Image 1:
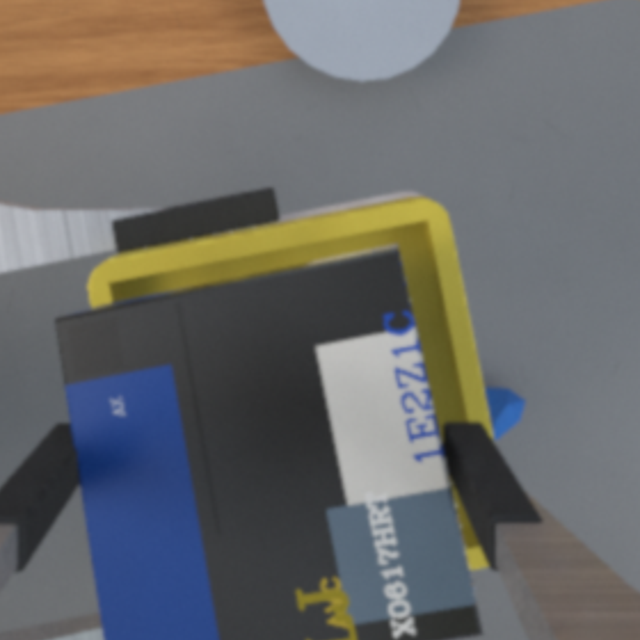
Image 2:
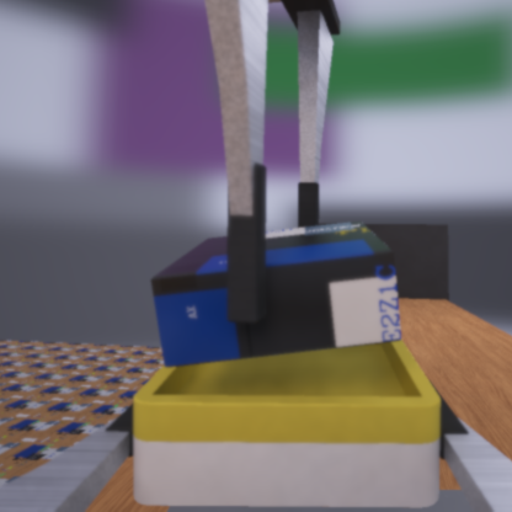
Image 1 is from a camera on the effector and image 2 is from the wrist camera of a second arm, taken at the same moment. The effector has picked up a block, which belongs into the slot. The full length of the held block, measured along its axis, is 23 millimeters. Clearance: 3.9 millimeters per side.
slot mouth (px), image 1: [299, 412]
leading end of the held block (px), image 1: [278, 430]
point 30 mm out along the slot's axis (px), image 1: [298, 476]
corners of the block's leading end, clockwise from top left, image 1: [103, 304], [397, 243], [470, 569], [155, 623]
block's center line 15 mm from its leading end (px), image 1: [264, 454]
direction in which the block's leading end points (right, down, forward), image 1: [0.11, 0.13, 0.98]
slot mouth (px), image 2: [294, 350]
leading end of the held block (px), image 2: [288, 314]
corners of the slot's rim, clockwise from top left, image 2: [215, 322], [381, 324], [422, 396], [151, 394]
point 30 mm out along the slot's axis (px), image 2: [294, 256]
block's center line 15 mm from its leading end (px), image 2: [282, 267]
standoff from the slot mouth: 12.4 mm
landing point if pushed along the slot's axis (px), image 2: [288, 354]
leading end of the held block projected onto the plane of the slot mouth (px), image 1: [280, 408]

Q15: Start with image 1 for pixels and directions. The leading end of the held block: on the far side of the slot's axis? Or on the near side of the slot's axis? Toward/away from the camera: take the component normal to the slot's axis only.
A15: near side

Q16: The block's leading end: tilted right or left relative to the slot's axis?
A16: right

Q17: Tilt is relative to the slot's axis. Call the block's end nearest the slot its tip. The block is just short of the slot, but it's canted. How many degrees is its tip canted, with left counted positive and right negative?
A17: -7°

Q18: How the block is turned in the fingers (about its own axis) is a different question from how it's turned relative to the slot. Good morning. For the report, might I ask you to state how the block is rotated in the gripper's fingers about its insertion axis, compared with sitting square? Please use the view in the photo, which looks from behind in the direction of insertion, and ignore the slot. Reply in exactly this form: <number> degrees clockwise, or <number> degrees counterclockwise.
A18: 12 degrees counterclockwise

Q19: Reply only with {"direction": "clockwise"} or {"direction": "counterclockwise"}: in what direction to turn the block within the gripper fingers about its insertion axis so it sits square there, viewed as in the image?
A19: {"direction": "clockwise"}

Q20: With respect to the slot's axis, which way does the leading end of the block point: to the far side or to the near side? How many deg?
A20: far side, 5°

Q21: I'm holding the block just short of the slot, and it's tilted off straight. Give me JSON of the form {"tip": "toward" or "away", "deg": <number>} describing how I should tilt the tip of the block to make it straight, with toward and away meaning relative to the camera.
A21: {"tip": "toward", "deg": 5}

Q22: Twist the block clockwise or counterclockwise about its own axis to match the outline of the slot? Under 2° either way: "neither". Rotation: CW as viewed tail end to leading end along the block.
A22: neither

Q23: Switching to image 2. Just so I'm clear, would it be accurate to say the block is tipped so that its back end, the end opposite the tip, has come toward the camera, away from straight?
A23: Yes

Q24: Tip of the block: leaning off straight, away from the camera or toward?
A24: Away
